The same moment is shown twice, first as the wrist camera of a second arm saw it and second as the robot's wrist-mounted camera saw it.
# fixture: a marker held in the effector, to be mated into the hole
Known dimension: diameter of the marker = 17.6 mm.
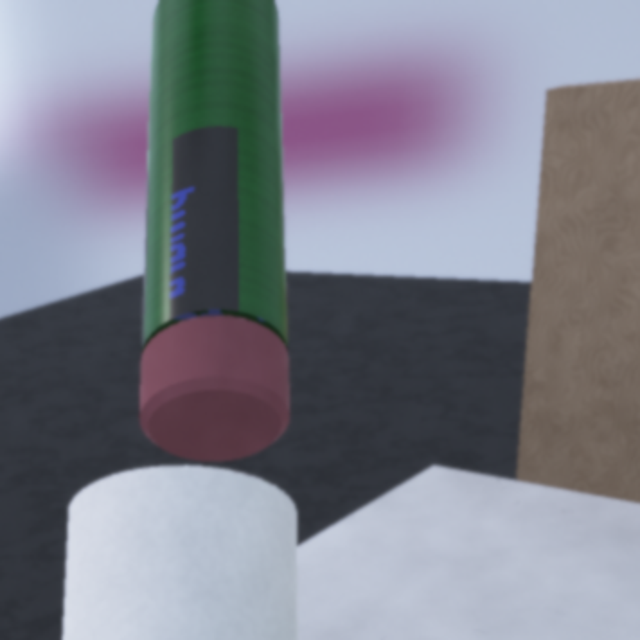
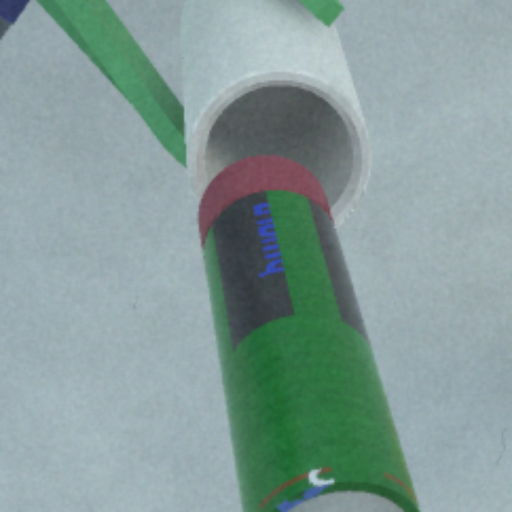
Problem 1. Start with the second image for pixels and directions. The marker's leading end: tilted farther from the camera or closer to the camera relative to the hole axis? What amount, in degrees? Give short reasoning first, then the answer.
If it were straight, the marker would be seen about 27° from end-on
It's seen about 30° from end-on
Its tail end leans 30 - 27 = 3° farther from the camera, so its leading end points closer to the camera
=> Closer, 3 degrees

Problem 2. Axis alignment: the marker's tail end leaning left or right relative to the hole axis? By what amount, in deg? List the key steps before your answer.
Leading end at (262, 213)
50 mm back along its center line: (317, 457)
If it were straight, that would be at (294, 439)
The difference has a component of 19.9 px right
At about 9.52 px/mm, that's 19.9 / 9.52 = 2.1 mm
Its tail end leans asin(2.1 / 50) = 2° that way, so its leading end points left
=> Right, 2 degrees

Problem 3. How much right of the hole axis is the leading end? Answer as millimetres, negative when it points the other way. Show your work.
Leading end at (262, 213), hole at (280, 164)
Gap along the axis ≈ 10.6 mm
Pushed straight in, it lands at (257, 178)
Its miss has a component of 24.1 px left
Scale that way ≈ 7.12 px/mm
Offset = 24.1 / 7.12 = 3.4 mm
=> -3.4

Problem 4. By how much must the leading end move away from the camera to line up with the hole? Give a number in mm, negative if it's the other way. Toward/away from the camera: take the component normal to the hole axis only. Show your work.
The second image: leading end at (262, 213), hole at (280, 164)
The first image: leading end at (214, 427), hole at (181, 513)
Let g be the gap along the axis, d the offset away from the second image's camera, and s the offset to the right in the second image
s ≈ -3.4 mm
In the second image it looks 5.7 mm out along the axis: 0.42 g + 0.91 d + 0.02 s = 5.7
In the first image it looks 10.0 mm out along the axis: 0.92 g - 0.32 d - 0.22 s = 10.0
Solving: g = 10.6 mm, d = 1.5 mm
=> -1.5
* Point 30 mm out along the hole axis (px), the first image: (185, 287)
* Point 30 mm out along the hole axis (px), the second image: (299, 273)
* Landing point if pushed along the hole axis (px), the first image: (213, 511)

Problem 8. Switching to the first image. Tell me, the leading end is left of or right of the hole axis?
Right

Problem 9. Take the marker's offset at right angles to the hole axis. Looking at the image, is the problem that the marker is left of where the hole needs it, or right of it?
It's right of it.
